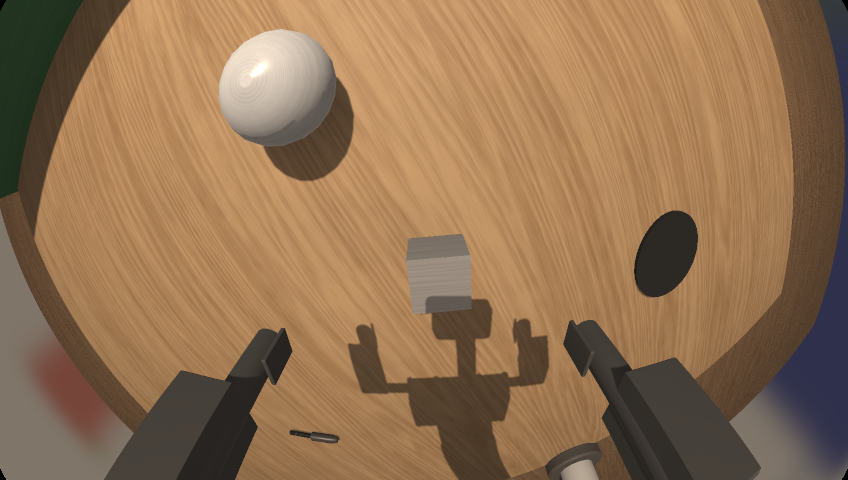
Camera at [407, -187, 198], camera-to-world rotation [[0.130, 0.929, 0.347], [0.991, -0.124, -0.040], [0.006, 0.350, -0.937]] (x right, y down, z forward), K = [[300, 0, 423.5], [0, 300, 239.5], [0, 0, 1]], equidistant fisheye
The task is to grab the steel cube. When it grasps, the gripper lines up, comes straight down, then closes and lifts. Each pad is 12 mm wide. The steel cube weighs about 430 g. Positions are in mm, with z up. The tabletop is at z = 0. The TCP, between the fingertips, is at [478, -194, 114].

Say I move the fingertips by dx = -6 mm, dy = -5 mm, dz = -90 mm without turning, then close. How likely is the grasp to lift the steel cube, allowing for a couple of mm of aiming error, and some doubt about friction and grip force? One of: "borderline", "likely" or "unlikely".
unlikely

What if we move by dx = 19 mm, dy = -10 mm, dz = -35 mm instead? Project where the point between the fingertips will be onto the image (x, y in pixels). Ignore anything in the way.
[411, 328]

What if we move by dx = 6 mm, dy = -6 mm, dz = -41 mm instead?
[416, 299]

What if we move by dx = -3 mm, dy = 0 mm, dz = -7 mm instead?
[426, 324]

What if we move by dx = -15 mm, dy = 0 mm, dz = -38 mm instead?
[422, 262]
